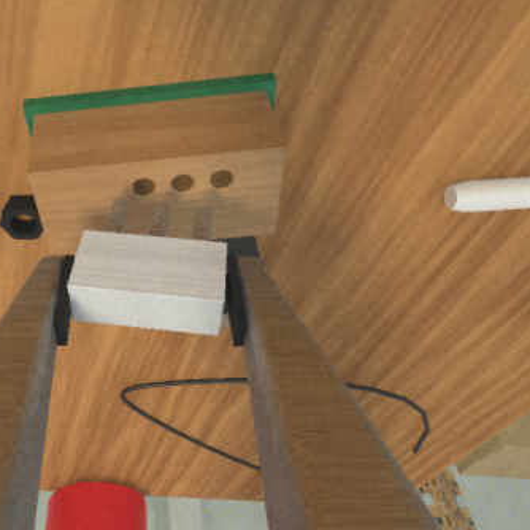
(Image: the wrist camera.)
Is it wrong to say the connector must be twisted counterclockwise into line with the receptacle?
No
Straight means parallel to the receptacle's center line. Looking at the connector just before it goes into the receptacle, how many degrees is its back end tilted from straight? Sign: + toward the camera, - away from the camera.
+3°
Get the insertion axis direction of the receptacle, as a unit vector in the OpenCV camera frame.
[-0.04, -0.74, 0.67]
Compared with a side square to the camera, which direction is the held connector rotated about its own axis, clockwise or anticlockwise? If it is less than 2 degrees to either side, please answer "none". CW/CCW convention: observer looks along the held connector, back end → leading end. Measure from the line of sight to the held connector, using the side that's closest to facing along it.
Anticlockwise
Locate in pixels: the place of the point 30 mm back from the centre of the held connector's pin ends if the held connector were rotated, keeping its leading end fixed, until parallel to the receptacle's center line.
[170, 288]
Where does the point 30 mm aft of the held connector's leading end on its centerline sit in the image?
[148, 285]
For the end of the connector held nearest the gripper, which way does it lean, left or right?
left
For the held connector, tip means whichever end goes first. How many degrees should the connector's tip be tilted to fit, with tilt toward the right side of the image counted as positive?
-10°
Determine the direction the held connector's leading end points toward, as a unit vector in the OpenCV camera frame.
[0.15, -0.71, 0.69]
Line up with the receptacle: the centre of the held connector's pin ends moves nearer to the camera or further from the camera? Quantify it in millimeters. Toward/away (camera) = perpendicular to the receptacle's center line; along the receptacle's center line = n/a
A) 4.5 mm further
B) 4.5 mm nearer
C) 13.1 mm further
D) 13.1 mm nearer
A
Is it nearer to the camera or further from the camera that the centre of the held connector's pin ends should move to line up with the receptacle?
Further
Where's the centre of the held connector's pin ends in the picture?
[161, 208]
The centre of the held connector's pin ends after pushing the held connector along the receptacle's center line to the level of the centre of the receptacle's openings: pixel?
[158, 176]
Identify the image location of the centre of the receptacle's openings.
[182, 184]
